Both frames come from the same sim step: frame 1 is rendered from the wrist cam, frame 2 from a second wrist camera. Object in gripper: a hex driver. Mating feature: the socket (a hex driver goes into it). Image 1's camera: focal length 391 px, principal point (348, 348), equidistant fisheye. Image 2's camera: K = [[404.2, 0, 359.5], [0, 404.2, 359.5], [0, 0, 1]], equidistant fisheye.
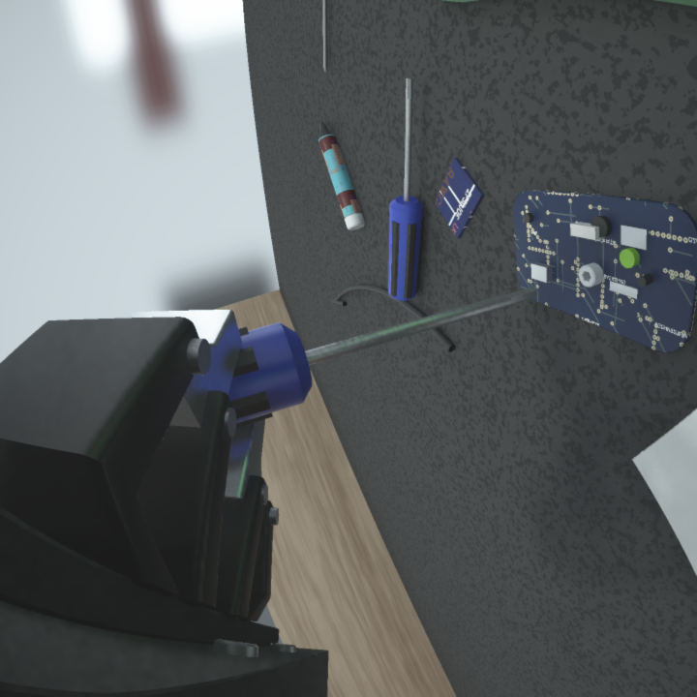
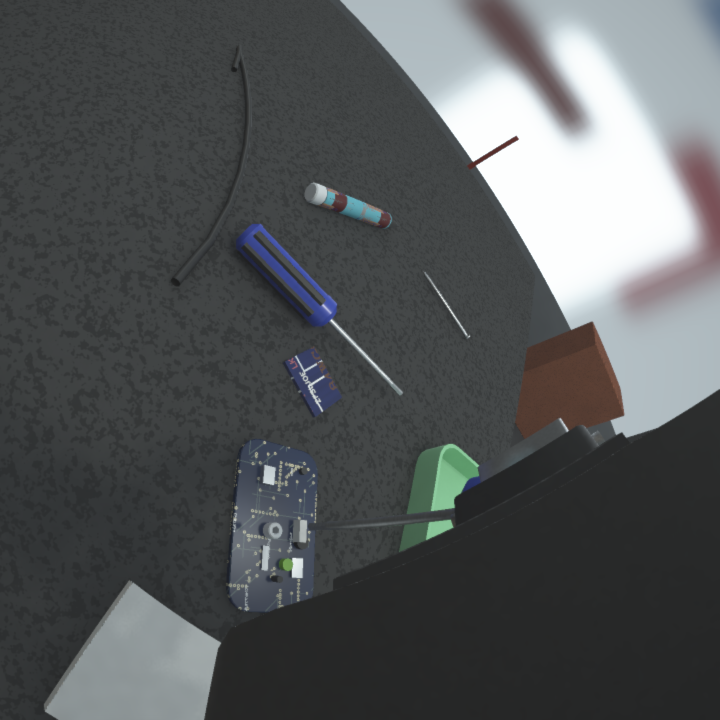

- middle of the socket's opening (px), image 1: (586, 276)
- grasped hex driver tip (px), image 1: (533, 292)
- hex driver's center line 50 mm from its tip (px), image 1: (371, 339)
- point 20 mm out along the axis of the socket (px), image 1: (544, 290)
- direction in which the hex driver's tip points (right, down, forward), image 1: [0.93, -0.27, 0.24]
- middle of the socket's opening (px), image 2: (276, 530)
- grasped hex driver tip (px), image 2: (310, 526)
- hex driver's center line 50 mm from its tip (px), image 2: (420, 517)
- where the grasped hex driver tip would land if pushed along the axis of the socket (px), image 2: (276, 528)
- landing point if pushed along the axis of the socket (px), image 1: (583, 275)
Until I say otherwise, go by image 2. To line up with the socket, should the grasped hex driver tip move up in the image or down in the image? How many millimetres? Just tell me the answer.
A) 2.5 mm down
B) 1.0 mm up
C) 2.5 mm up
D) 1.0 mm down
D
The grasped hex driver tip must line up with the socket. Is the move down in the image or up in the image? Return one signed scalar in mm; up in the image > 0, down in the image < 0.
-1.0
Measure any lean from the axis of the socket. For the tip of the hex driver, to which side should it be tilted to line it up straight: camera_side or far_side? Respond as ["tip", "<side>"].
["tip", "far_side"]
